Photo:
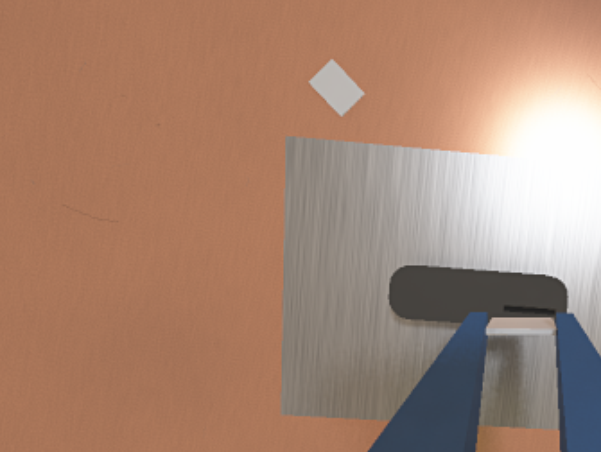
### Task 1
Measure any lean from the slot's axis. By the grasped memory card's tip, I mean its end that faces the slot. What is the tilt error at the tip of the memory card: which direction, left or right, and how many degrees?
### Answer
Right, 4°
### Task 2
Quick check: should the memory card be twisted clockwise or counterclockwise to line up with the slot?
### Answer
clockwise
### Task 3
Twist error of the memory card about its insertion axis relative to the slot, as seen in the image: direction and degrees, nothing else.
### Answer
counterclockwise 4°
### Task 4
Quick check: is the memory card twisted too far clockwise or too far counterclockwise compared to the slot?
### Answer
counterclockwise
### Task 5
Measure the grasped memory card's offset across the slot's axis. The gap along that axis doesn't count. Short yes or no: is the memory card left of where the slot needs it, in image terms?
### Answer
Yes
